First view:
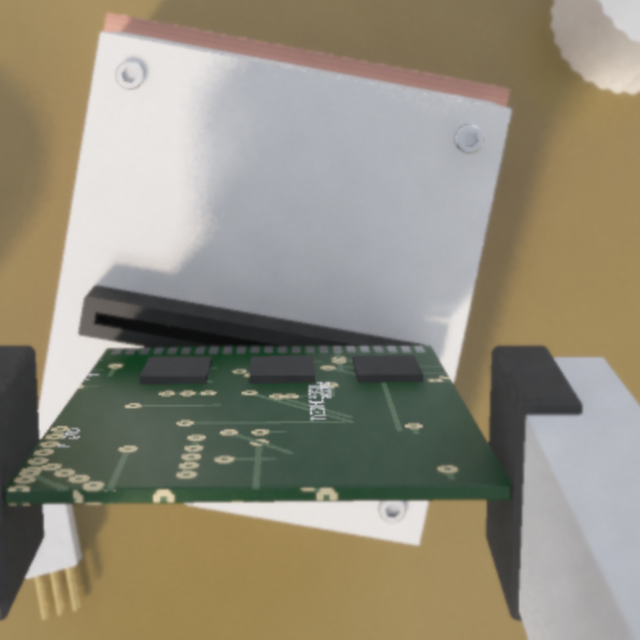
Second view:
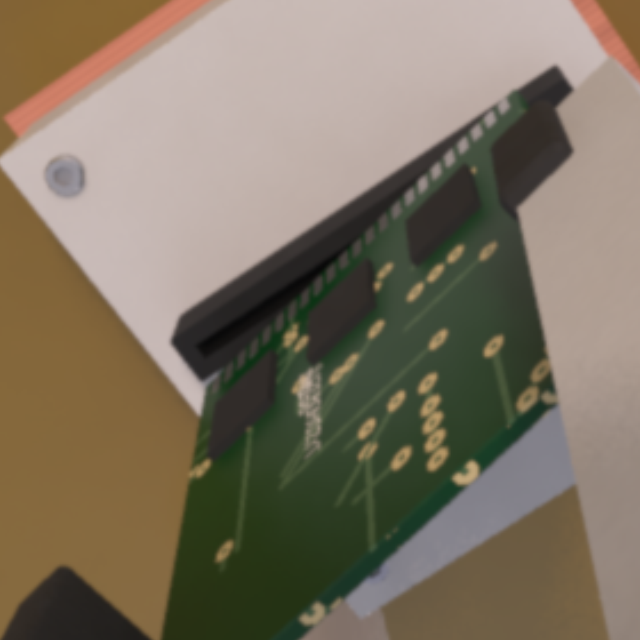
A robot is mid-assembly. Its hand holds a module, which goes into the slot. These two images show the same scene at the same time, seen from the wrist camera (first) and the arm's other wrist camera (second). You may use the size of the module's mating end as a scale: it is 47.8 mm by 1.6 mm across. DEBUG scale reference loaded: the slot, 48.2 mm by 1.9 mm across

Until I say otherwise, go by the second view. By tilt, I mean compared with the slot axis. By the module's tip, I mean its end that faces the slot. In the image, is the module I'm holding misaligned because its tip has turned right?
No
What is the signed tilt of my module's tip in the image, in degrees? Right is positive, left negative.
-2°
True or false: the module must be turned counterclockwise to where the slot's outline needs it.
False
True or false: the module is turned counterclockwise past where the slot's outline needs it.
True
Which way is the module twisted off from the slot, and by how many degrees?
Counterclockwise, 11°
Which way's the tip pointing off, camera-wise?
Toward the camera.
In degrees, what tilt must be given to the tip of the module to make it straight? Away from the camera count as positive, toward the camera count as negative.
+3°
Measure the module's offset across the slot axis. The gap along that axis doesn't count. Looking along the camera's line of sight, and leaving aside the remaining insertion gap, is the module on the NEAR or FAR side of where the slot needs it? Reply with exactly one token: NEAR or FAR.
FAR
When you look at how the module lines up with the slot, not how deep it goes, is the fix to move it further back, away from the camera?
No
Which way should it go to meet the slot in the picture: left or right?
Right
